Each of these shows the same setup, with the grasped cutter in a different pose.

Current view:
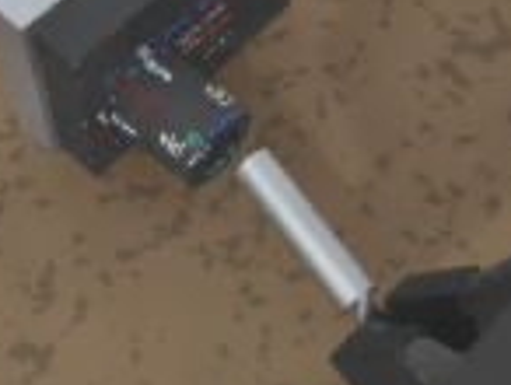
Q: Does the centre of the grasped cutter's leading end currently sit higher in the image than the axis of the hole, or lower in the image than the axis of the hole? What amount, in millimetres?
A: Higher, 2.2 mm

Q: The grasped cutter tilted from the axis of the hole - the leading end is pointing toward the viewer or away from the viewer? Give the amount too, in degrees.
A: Away, 1°
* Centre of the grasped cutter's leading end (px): (248, 160)
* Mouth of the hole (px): (220, 150)

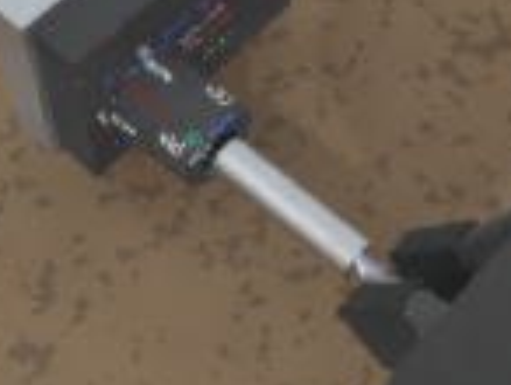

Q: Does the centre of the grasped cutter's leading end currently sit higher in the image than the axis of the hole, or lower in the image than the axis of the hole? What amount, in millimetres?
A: 0.0 mm

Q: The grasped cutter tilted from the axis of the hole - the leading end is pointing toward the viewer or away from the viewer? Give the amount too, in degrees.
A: 0°
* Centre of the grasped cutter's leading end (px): (223, 152)
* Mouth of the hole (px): (220, 150)

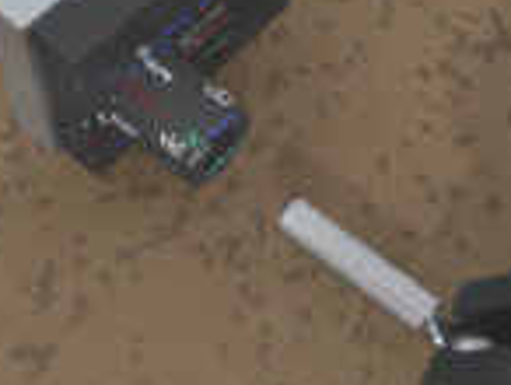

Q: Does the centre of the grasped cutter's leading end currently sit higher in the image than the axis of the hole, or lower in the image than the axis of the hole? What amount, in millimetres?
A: Lower, 1.9 mm

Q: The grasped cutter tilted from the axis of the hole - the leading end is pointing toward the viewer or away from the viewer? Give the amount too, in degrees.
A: Toward, 2°
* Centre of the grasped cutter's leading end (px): (285, 213)
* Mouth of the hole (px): (220, 150)

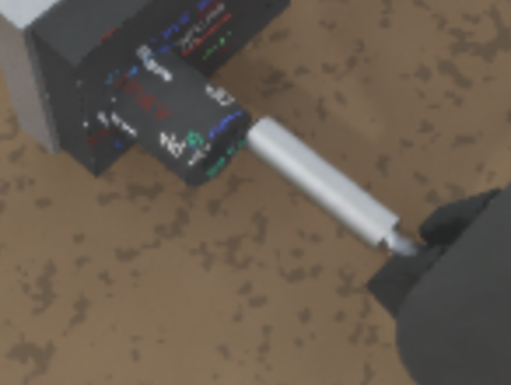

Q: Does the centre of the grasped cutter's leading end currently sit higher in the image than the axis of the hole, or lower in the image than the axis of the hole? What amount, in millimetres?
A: Higher, 8.3 mm

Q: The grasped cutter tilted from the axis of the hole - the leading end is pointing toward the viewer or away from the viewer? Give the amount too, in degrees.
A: 0°
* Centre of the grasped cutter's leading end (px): (254, 131)
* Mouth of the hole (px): (220, 150)

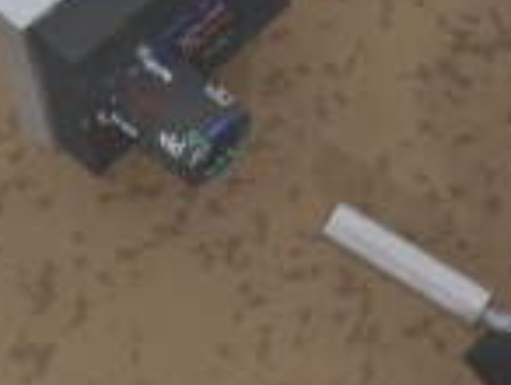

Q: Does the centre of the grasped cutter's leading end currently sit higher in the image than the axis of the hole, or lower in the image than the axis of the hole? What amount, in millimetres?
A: Higher, 3.2 mm

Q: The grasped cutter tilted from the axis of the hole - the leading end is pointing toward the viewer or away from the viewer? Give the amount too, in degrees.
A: Toward, 3°
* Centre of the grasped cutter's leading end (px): (328, 218)
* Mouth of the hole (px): (220, 150)

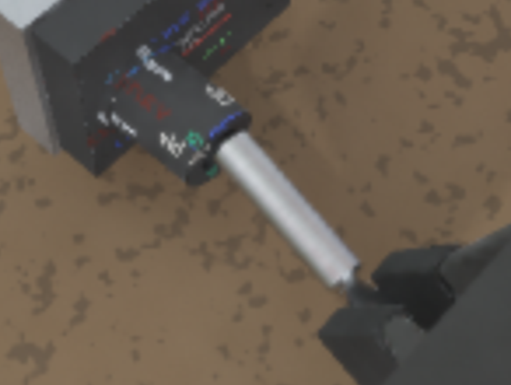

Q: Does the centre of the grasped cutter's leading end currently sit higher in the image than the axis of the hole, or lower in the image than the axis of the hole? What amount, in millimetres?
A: Higher, 2.2 mm

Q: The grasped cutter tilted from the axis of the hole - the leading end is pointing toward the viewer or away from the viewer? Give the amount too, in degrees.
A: Toward, 3°
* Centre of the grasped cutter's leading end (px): (228, 143)
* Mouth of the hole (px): (220, 150)

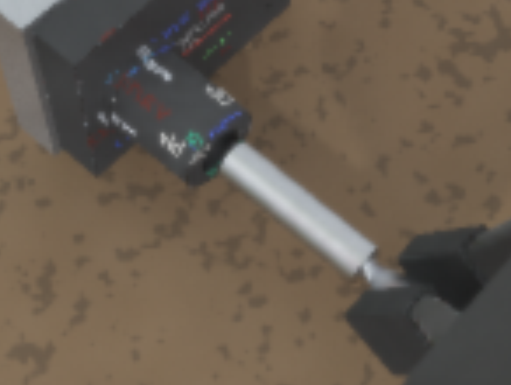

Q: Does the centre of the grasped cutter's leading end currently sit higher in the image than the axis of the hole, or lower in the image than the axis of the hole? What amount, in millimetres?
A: Higher, 0.2 mm

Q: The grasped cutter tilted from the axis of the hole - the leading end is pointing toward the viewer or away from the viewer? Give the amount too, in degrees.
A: 0°
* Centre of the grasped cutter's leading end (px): (230, 156)
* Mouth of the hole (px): (220, 150)

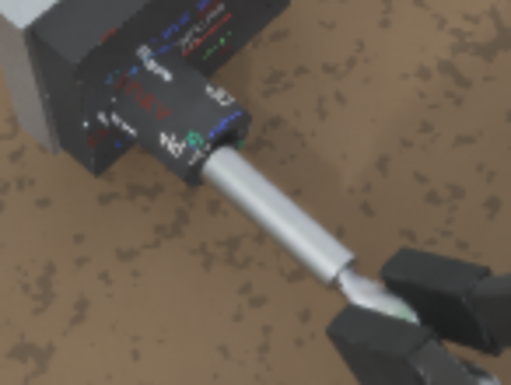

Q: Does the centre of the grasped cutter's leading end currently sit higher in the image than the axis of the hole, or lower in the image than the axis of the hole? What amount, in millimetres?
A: Lower, 2.8 mm

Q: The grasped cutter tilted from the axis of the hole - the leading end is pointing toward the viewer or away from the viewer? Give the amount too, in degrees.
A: Away, 3°
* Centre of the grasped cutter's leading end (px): (213, 160)
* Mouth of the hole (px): (220, 150)
